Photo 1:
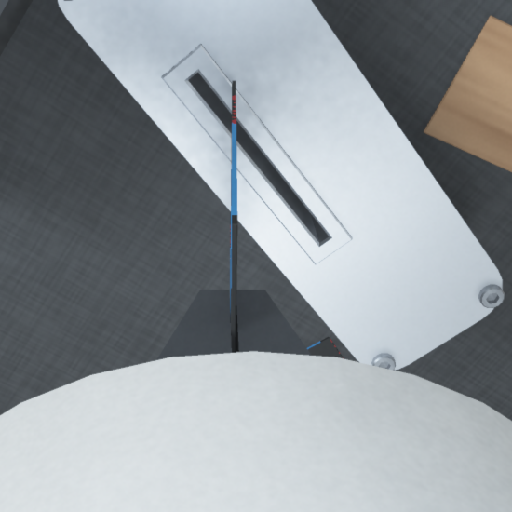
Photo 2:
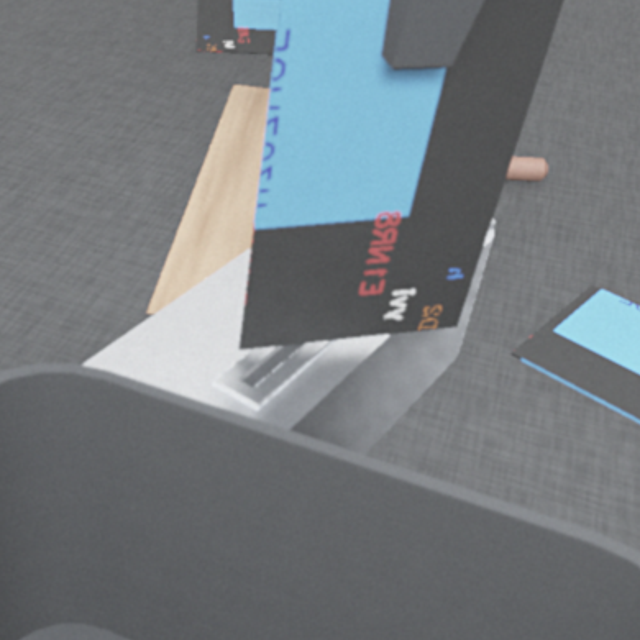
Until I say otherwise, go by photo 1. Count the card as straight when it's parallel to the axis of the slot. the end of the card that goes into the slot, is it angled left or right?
right
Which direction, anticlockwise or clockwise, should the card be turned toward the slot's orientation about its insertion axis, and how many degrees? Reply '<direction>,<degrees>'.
anticlockwise,39
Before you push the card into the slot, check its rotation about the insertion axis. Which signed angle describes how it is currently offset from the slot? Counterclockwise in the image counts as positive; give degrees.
-39°
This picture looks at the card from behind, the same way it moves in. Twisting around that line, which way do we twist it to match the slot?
Counterclockwise.
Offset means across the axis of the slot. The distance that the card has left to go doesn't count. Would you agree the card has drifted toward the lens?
No
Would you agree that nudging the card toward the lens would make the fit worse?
No
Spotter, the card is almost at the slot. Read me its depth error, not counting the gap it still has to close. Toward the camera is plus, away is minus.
-4 mm
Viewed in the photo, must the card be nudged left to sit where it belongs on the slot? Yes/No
No
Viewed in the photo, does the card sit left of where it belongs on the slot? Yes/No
Yes
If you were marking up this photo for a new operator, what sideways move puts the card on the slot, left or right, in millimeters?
Right, 8 mm
